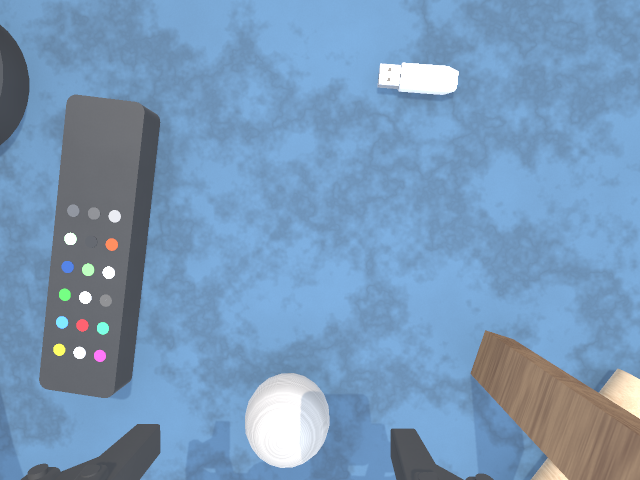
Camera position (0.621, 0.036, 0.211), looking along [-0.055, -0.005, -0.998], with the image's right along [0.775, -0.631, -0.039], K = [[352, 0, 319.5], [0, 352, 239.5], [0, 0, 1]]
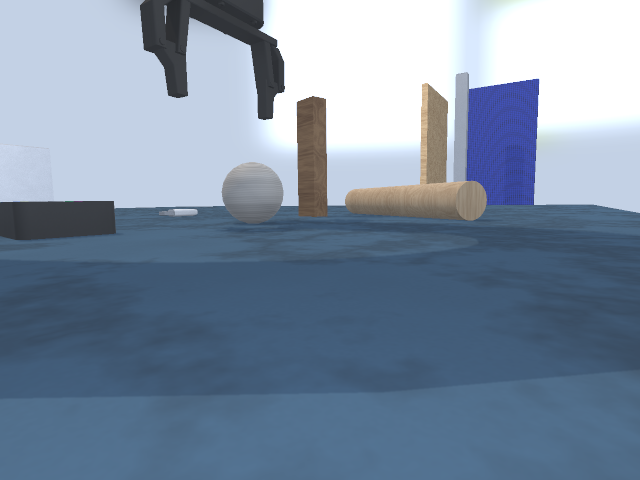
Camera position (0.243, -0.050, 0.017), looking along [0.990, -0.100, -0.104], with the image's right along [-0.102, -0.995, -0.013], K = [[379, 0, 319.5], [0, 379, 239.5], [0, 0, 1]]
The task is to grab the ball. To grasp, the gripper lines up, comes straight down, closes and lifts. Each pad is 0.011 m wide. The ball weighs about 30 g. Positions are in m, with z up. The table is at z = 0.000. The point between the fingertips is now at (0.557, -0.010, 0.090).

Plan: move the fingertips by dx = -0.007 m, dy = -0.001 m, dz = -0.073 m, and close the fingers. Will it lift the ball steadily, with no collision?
No.

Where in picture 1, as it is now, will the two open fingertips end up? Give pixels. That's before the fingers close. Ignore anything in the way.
(216, 370) and (361, 371)

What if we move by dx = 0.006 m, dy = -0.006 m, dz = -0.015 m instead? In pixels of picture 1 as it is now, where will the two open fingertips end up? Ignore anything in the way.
(200, 418) and (406, 422)

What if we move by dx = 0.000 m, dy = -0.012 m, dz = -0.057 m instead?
(229, 391) and (387, 393)

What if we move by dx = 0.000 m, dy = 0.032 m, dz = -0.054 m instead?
(172, 327) and (333, 328)

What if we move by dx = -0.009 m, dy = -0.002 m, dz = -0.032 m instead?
(184, 411) and (367, 414)
